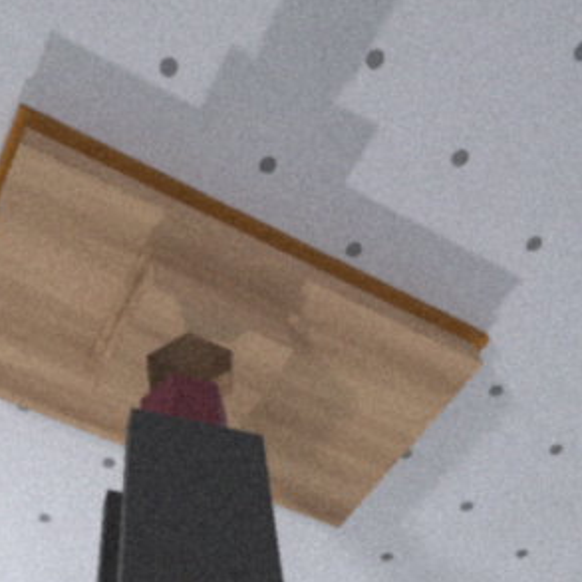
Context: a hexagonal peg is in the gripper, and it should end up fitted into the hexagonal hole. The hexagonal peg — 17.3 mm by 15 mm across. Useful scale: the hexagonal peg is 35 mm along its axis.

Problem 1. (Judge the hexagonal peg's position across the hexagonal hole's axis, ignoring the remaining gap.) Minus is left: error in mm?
-1.5 mm
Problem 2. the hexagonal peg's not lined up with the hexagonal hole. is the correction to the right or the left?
to the right
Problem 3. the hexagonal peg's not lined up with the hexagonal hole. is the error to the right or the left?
to the left
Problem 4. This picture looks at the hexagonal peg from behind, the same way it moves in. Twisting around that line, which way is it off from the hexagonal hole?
Counterclockwise.
